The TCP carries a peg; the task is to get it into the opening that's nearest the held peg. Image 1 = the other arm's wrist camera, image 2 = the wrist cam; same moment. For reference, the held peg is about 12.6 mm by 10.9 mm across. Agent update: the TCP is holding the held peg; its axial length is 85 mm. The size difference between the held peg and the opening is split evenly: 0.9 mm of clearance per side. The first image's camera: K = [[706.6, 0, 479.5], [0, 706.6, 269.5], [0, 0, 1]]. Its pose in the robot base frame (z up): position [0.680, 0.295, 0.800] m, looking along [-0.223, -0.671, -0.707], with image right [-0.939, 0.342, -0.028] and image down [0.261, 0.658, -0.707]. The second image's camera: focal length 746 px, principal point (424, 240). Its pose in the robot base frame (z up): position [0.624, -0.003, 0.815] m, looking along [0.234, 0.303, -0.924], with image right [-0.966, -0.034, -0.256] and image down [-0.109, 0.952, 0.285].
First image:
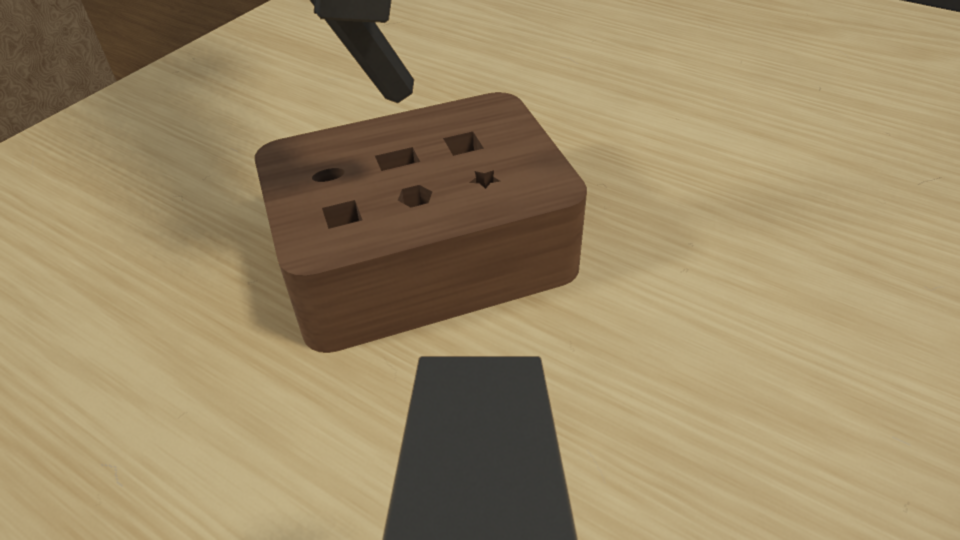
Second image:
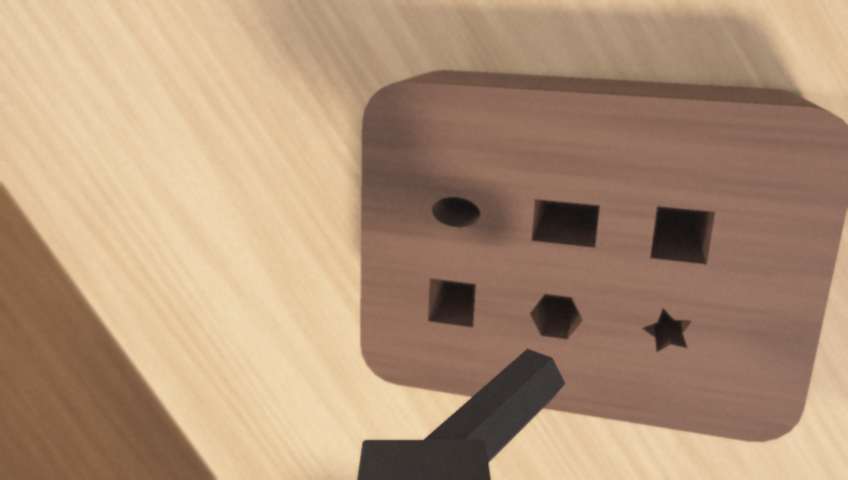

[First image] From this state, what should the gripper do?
Swing the peg's back end 22° to the right and 16° further from the camera, pivoting on its leading end. Turn it 2° clockwise, as seen from its back end. Shift the peg 0.7 mm to the right and 5.2 mm nearer to the camera. Then push it straight in.
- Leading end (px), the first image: (400, 90)
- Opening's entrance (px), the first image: (415, 196)
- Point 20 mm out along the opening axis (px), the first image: (410, 154)
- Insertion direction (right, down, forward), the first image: [0.03, 0.71, 0.71]
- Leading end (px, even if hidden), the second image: (541, 372)
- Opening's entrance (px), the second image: (556, 316)
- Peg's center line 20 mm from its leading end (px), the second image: (488, 422)
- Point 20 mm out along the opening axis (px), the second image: (548, 347)
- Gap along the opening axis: 44.5 mm
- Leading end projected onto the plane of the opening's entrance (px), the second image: (559, 299)
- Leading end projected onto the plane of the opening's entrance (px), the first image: (412, 188)
